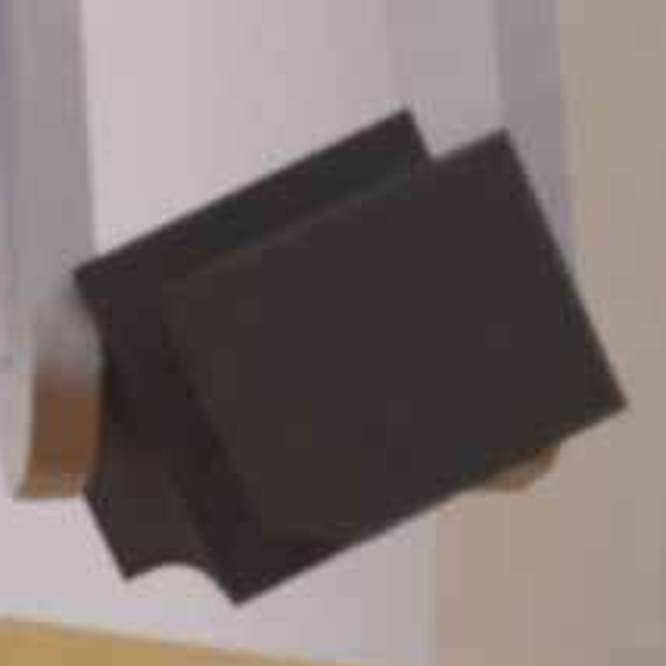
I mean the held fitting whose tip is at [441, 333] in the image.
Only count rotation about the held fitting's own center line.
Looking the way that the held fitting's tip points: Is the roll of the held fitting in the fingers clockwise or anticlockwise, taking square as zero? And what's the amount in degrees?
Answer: clockwise, 25.2°
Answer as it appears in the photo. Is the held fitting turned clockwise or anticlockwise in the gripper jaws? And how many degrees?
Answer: anticlockwise, 25.2°
